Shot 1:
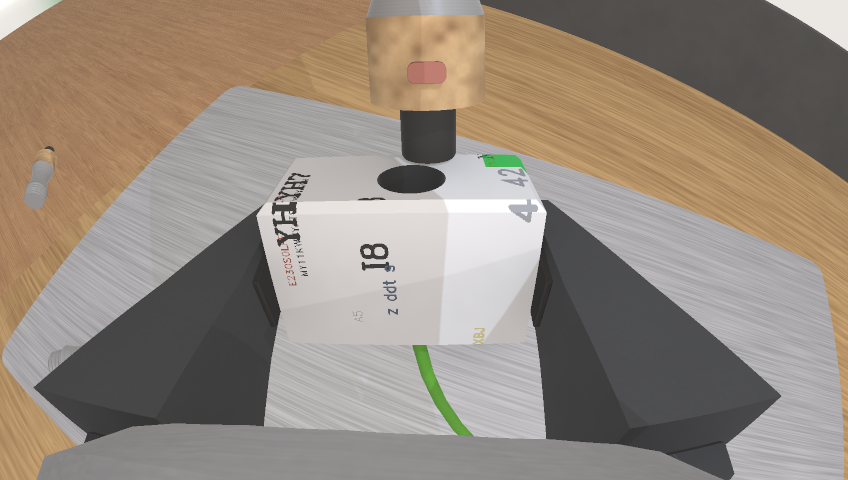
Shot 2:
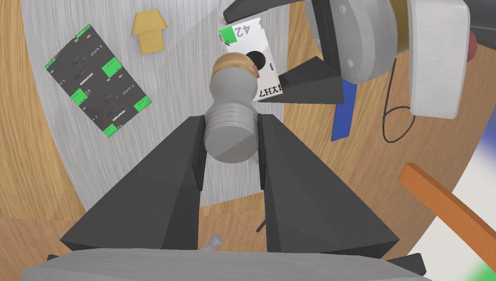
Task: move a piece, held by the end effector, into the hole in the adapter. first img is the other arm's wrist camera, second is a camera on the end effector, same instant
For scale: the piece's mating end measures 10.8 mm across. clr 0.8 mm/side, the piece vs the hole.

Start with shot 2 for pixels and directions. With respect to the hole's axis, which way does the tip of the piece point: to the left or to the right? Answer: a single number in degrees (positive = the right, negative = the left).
2
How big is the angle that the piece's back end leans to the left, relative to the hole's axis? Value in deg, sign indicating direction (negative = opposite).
2
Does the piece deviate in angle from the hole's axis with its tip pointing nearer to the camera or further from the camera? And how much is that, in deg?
1 deg nearer
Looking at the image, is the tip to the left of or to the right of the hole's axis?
Left
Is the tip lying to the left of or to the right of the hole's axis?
Left
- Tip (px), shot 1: (428, 154)
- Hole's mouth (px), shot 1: (411, 178)
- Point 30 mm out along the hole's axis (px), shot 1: (406, 6)
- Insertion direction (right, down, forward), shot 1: [0.02, 0.85, 0.53]
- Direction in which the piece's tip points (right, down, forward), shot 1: [0.03, 0.87, 0.49]
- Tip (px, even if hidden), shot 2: (234, 62)
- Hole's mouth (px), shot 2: (254, 61)
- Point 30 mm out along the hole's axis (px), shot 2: (260, 88)
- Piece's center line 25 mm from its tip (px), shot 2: (233, 85)
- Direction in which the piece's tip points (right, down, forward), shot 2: [-0.02, -0.67, 0.74]
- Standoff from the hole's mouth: 0.4 mm
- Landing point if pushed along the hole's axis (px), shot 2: (234, 61)
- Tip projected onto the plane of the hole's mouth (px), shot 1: (428, 156)
